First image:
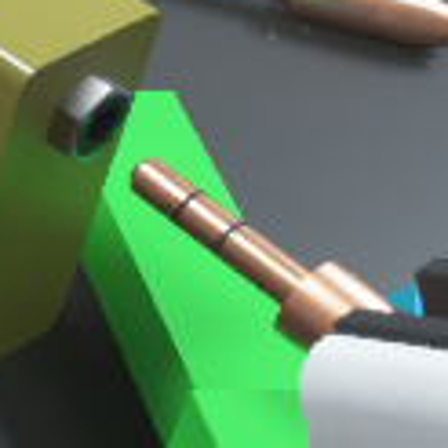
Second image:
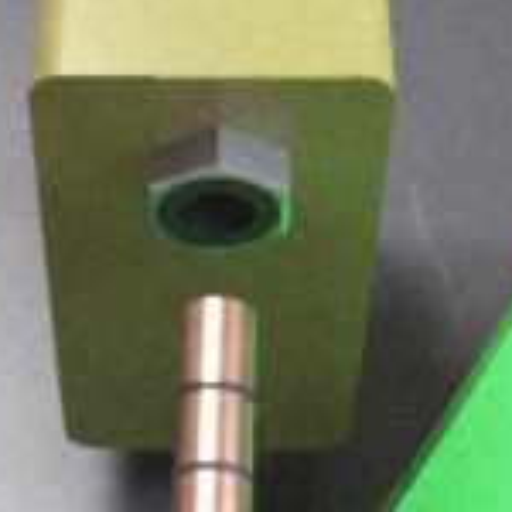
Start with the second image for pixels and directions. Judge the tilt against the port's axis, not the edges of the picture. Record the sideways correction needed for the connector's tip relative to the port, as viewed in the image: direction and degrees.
Left, 2°

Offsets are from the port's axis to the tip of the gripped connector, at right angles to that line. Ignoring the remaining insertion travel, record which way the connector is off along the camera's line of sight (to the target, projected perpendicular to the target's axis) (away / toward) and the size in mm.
Away, 3.0 mm
